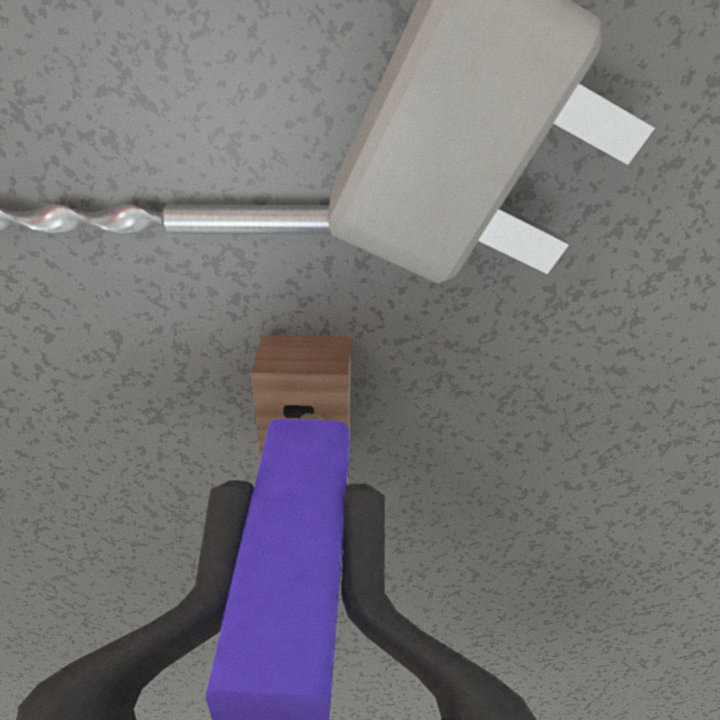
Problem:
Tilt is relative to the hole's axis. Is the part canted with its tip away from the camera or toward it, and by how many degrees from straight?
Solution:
Tip toward the camera, 2.6°
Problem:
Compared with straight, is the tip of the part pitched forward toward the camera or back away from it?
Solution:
The tip is pitched forward toward the camera.
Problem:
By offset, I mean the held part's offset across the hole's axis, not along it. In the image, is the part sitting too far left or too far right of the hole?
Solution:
Right
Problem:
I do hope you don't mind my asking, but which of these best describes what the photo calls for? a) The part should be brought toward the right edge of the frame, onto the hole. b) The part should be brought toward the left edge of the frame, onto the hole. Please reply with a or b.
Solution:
b
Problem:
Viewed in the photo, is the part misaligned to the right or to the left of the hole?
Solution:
Right
